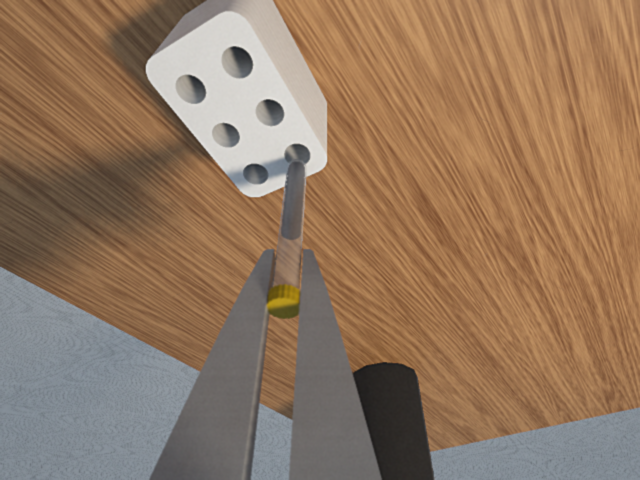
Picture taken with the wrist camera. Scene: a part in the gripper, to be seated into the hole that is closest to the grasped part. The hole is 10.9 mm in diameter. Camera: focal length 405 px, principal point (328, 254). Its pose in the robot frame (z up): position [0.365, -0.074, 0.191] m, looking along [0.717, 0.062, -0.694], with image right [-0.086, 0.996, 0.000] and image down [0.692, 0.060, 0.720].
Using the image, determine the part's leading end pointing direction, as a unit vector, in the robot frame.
[0.00, 0.00, -1.00]
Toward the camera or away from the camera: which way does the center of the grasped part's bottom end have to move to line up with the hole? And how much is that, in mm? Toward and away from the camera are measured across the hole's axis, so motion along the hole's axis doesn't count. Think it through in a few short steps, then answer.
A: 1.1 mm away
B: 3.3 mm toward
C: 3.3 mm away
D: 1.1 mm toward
Leading end at (297, 166), hole at (297, 155)
Gap along the axis ≈ 3.3 mm
Pushed straight in, it lands at (297, 162)
Its miss has a component of 6.9 px away from the camera
Scale that way ≈ 2.08 px/mm
Offset = 6.9 / 2.08 = 3.3 mm
Final answer: B
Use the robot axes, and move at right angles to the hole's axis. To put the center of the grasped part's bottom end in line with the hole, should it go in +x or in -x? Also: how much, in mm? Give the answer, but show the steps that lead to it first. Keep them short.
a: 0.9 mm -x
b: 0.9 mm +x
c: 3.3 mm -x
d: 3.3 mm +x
Move right ≈ -0.3 mm, along [0.05, 1.00, 0.00]
Move away from the camera ≈ -3.3 mm, along [1.00, -0.05, 0.00]
x: -0.3 × 0.05 + -3.3 × 1.0 = -3.3 mm
Final answer: c
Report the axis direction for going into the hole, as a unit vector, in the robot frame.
[0.00, 0.00, -1.00]
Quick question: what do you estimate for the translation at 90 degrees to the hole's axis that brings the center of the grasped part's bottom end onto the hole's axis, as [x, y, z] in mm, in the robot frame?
[-3.3, -0.1, 0.0]
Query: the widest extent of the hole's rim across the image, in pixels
27 px
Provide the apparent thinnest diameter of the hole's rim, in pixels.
23 px
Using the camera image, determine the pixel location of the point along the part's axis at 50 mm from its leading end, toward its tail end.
(288, 254)
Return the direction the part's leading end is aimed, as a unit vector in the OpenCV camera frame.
[0.00, -0.72, 0.69]
